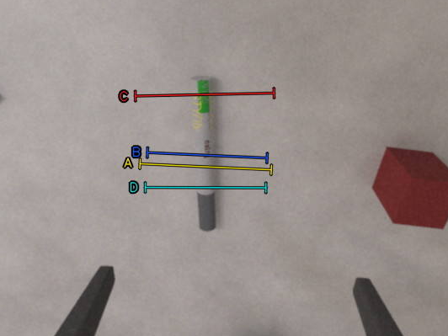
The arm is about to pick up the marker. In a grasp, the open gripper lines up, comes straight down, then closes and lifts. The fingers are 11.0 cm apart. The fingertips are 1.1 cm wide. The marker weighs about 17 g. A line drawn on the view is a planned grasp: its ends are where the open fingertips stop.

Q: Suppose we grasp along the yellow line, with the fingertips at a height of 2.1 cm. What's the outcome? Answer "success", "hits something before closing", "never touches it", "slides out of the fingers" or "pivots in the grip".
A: never touches it
